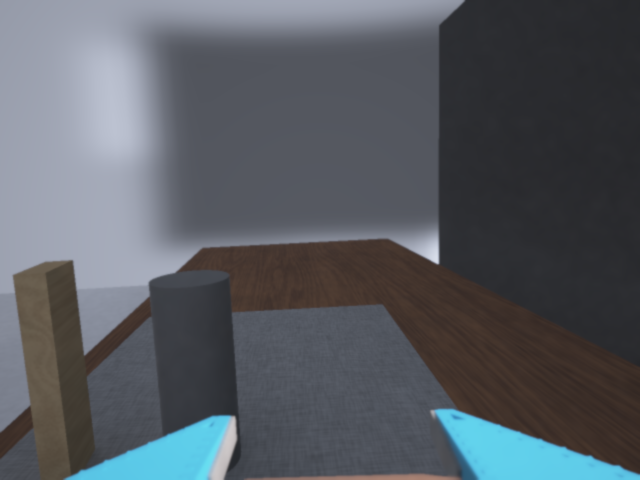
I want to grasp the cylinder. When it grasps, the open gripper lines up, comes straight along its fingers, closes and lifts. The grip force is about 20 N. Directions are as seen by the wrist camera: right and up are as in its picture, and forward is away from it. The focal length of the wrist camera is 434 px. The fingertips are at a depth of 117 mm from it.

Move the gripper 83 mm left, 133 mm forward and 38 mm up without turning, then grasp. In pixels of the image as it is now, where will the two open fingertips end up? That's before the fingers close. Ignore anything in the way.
(135, 262) and (225, 259)

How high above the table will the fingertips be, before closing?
127 mm

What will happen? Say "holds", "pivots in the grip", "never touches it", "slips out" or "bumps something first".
never touches it
